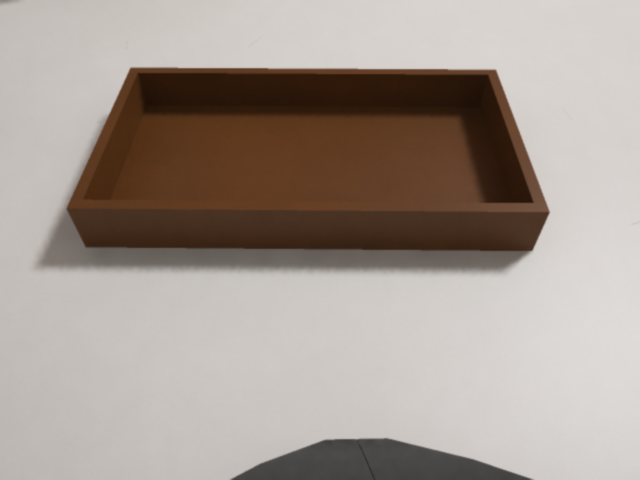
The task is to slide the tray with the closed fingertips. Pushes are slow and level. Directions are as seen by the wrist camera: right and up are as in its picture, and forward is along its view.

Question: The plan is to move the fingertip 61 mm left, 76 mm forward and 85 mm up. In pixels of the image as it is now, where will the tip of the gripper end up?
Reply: [186, 154]

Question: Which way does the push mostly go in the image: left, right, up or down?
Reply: up

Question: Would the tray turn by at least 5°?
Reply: Yes.

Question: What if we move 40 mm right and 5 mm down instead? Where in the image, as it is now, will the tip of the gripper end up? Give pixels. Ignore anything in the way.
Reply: [514, 466]
